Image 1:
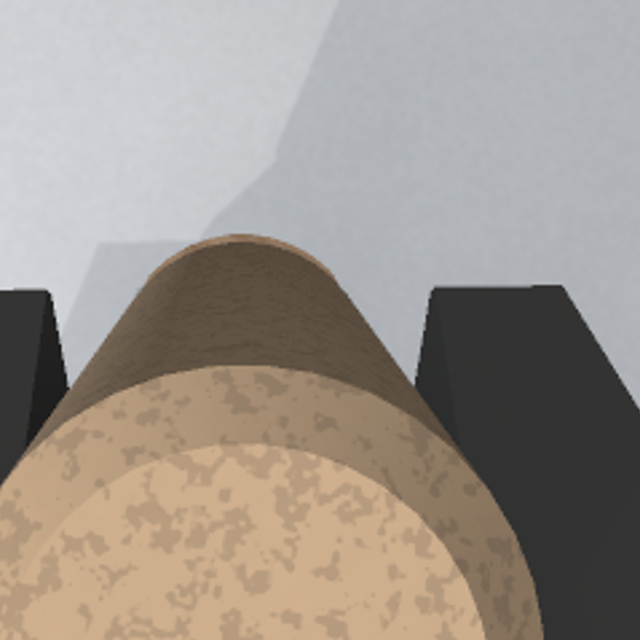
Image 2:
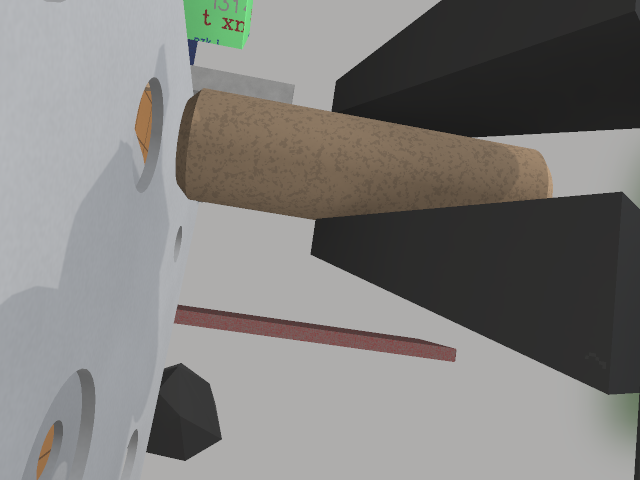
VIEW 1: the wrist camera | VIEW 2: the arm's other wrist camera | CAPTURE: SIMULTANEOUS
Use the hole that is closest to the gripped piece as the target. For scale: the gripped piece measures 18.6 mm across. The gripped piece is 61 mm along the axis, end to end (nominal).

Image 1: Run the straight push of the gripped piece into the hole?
Yes. It's lined up and straight, so push it straight in.

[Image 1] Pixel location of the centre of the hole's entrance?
(242, 358)

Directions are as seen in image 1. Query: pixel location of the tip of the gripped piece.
(241, 368)

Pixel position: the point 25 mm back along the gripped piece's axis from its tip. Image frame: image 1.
(242, 439)

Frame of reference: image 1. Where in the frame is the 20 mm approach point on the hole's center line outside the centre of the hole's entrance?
(242, 405)

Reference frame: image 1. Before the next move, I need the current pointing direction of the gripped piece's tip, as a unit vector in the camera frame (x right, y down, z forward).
[-0.01, -0.03, 1.00]

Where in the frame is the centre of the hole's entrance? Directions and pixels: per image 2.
(149, 136)

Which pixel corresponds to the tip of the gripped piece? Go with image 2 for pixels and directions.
(185, 142)

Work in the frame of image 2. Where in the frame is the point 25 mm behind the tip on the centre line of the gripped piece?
(331, 168)

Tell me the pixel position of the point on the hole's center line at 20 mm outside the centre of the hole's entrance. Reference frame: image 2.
(268, 157)

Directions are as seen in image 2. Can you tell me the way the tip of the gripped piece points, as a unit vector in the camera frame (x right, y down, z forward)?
[-0.98, -0.16, -0.11]

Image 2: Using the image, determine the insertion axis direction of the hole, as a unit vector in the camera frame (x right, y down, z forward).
[-0.98, -0.16, -0.11]

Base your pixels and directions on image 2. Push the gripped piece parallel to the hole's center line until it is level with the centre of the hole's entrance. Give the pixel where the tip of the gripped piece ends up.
(149, 136)

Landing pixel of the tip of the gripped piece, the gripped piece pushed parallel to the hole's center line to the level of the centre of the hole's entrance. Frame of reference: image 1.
(241, 356)

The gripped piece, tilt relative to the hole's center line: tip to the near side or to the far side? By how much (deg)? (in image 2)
0°
